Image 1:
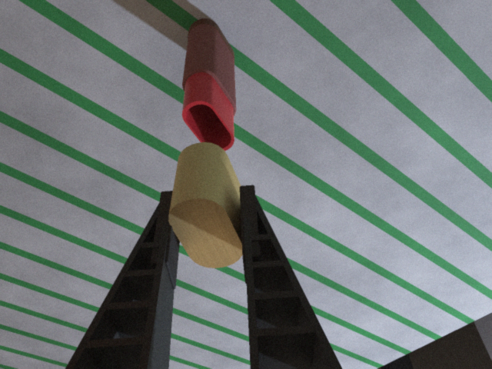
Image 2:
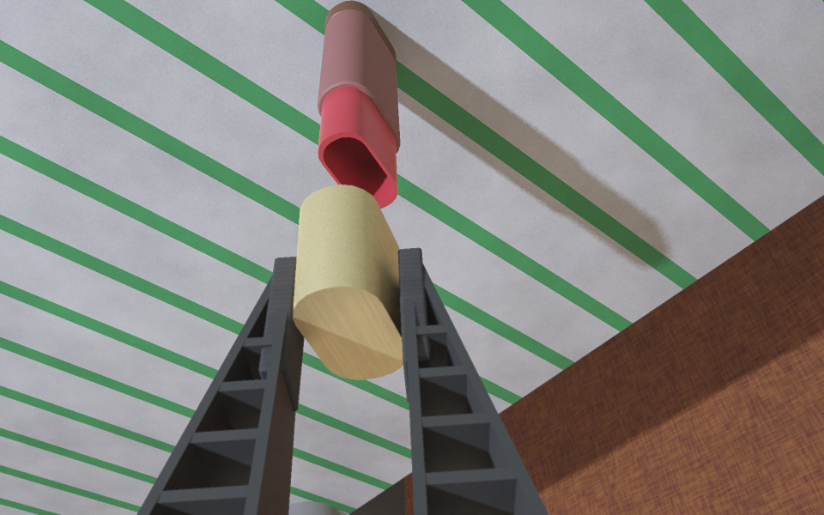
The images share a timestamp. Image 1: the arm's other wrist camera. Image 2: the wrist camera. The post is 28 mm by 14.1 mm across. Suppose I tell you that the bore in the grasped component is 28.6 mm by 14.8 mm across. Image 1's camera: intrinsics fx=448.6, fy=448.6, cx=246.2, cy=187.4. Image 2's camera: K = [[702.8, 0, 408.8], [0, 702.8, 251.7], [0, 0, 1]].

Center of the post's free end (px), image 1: [208, 128]
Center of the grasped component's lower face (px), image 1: [211, 177]
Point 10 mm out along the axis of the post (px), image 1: [208, 142]
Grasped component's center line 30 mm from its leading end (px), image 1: [207, 234]
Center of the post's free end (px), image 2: [359, 173]
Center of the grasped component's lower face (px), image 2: [351, 234]
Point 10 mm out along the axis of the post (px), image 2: [358, 195]
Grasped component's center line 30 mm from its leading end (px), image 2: [352, 333]
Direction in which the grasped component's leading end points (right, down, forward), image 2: [-0.06, -0.72, 0.70]
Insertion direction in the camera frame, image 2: [-0.04, -0.68, 0.73]
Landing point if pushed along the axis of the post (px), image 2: [353, 165]
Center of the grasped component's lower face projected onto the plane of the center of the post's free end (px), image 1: [212, 133]
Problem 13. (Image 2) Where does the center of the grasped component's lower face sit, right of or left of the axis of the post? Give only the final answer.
Left
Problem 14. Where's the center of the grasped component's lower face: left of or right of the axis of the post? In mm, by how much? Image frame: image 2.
Left, 1 mm
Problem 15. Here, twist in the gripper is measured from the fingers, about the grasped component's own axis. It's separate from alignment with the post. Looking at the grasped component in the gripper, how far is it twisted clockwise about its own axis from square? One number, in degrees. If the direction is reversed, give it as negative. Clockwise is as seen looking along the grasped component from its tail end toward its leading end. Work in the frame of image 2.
-15
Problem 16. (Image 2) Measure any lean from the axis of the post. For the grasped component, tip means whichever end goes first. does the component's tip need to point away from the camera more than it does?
yes
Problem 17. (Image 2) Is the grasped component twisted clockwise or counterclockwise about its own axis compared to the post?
Clockwise
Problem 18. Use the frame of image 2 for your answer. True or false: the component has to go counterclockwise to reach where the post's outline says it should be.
True.
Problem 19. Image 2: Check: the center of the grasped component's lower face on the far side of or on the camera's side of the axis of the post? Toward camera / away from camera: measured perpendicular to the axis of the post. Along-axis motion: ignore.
Camera's side
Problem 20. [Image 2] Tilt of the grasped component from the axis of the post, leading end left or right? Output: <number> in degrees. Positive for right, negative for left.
-1
